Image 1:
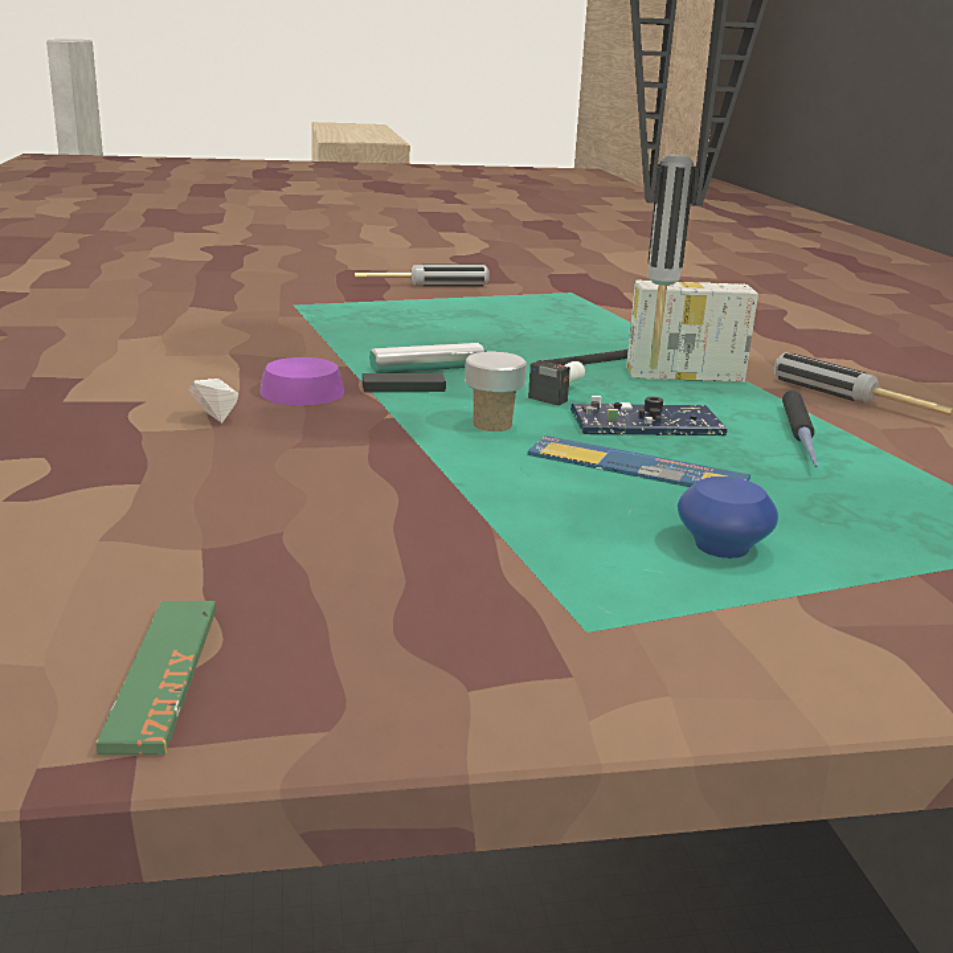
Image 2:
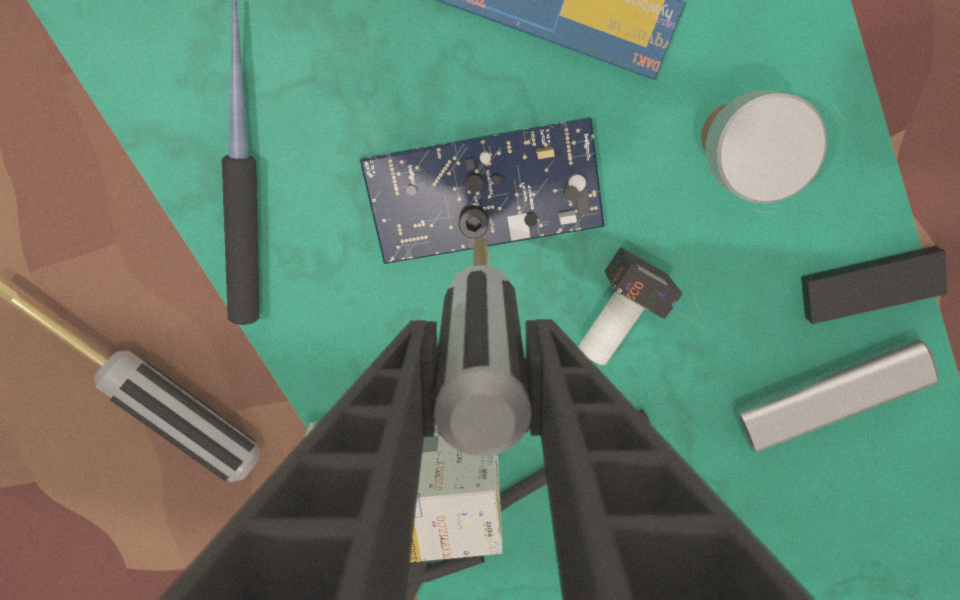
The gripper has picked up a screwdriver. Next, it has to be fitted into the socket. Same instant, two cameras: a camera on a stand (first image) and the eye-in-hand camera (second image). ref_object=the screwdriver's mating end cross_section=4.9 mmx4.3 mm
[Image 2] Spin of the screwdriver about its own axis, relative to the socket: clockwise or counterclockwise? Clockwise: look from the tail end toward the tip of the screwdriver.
Clockwise
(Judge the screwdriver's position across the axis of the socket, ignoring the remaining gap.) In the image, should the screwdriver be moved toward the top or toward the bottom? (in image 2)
Top
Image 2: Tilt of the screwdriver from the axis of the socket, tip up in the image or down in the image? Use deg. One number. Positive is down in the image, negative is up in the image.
0
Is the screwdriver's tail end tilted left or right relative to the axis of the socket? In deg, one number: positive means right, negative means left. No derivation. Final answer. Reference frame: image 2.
0
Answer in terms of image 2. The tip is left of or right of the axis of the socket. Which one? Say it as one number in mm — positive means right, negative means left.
+2.5
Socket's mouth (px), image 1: (654, 398)
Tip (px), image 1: (653, 368)
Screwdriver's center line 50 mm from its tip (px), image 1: (663, 282)
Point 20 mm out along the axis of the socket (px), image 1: (658, 365)
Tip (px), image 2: (480, 243)
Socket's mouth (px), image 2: (473, 224)
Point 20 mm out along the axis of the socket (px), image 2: (473, 239)
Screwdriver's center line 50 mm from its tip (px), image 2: (481, 294)
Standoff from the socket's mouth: 17.9 mm
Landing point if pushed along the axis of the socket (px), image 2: (480, 229)
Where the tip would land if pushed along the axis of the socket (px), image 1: (649, 397)
